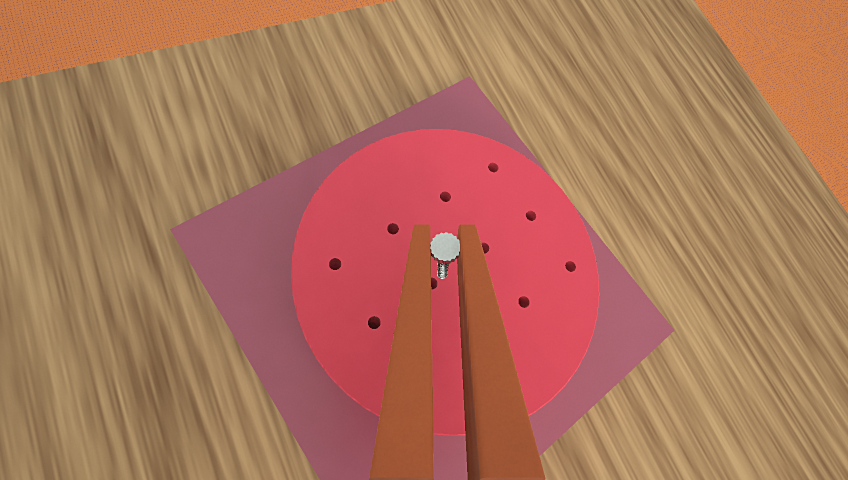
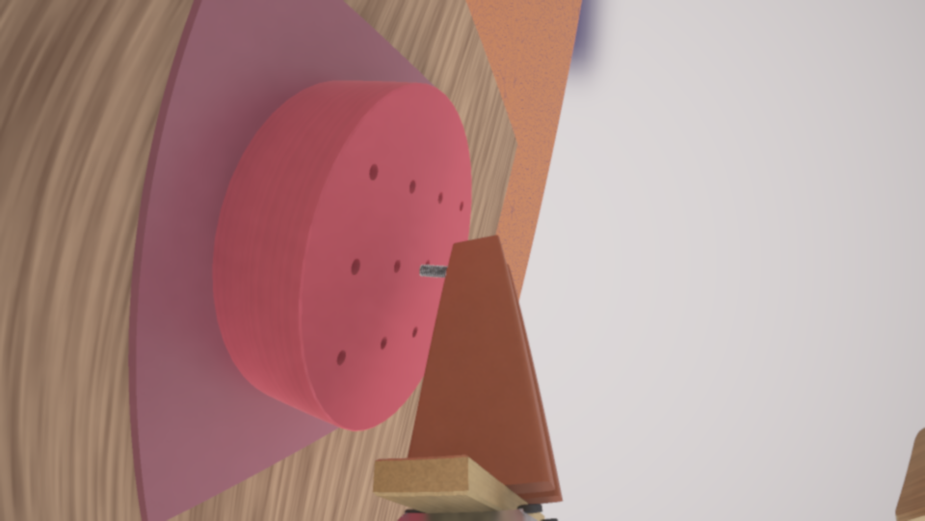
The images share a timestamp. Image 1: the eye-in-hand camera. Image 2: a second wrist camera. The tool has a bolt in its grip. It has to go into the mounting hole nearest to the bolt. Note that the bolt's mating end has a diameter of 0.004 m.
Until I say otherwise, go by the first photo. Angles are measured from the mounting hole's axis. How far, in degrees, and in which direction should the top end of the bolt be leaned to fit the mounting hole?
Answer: 9.4° to the right
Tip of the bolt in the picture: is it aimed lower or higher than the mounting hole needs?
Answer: lower
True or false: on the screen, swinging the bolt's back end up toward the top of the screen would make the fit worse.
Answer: True
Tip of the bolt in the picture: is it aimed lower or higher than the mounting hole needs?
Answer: lower
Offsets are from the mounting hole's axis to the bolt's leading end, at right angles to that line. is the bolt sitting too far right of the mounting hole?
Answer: yes
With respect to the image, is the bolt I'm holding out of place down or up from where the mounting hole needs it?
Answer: up
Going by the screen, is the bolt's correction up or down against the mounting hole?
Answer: The correction is down on the screen.
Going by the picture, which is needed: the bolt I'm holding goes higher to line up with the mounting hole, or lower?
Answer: lower
